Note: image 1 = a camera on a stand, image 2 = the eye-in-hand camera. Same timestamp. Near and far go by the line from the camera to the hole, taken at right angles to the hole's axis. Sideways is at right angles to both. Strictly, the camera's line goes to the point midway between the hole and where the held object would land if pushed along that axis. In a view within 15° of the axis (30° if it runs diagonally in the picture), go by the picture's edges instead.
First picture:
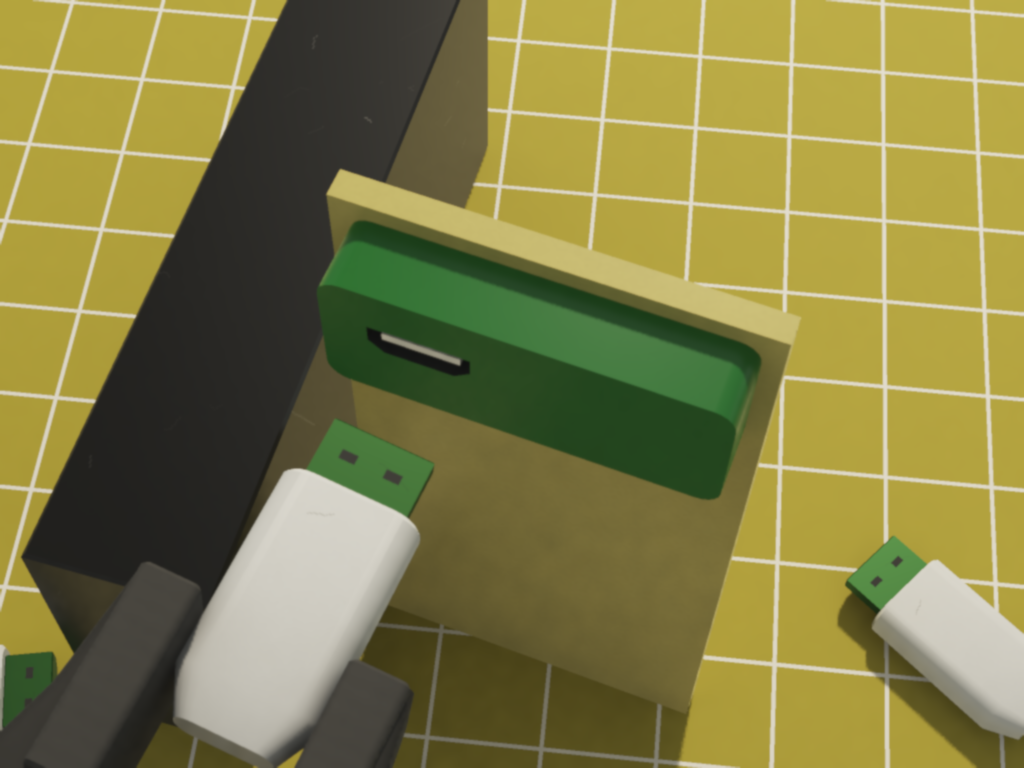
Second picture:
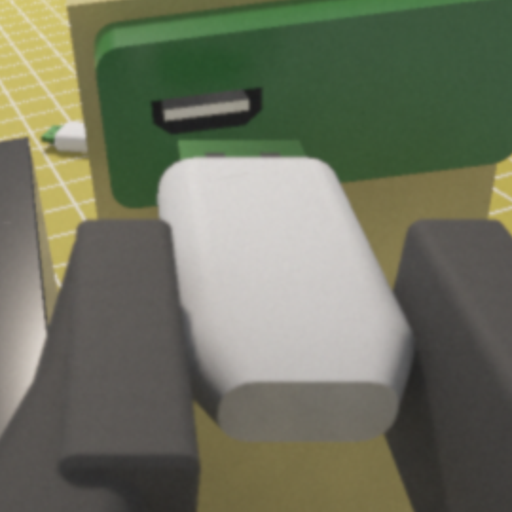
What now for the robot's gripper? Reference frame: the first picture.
Tilt the grasped part's rear end 3° right, pivoting on its tip. Roll it 7° counterclockwise, as seen from its rear end. Shift the grasped part 1.3 mm left and 0.6 mm to the far side. Then push it straight in.
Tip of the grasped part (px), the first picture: (384, 447)
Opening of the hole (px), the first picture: (418, 354)
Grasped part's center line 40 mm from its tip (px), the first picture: (235, 722)
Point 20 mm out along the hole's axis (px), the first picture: (357, 480)
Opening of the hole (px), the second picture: (207, 112)
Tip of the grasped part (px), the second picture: (236, 156)
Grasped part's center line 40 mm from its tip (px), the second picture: (300, 386)
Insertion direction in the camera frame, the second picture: [-0.05, -0.56, 0.83]
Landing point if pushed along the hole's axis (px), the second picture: (217, 109)
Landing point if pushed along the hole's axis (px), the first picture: (428, 356)
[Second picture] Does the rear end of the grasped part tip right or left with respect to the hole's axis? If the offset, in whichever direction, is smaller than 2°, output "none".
Left
